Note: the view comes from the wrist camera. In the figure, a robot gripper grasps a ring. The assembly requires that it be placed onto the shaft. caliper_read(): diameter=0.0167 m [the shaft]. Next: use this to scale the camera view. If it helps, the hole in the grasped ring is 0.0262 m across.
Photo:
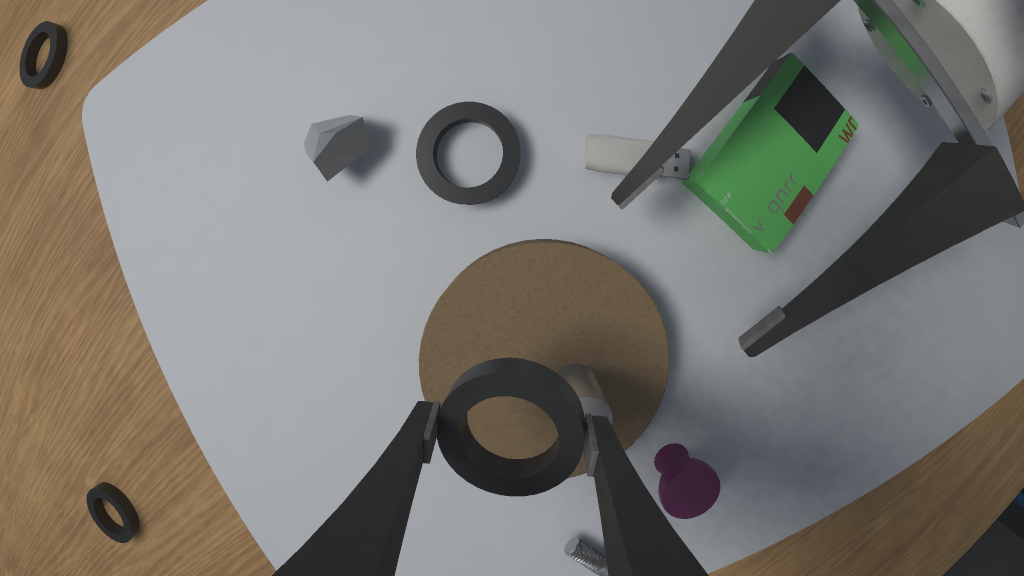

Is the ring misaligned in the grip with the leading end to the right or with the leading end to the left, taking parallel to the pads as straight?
right
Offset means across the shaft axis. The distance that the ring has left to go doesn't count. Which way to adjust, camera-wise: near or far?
Far.
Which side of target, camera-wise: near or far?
Near.
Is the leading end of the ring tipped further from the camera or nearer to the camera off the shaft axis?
nearer
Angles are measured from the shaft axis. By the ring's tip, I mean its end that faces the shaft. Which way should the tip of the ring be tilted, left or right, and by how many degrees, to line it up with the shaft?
Left, 9 degrees
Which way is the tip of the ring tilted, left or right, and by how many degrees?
Right, 9 degrees
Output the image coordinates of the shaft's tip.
(586, 421)
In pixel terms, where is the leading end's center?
(513, 421)
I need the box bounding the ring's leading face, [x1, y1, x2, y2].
[444, 357, 584, 476]
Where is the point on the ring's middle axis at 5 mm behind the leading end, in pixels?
(511, 430)
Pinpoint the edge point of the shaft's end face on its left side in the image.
(560, 426)
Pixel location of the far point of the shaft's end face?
(589, 444)
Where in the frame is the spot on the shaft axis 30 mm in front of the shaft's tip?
(601, 468)
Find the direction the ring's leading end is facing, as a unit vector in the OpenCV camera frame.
[0.14, -0.29, 0.95]
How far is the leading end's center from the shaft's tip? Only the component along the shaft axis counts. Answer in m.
0.0155 m
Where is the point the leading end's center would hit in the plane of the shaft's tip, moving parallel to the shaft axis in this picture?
(513, 400)
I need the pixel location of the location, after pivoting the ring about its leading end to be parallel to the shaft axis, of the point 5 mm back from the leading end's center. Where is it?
(513, 428)
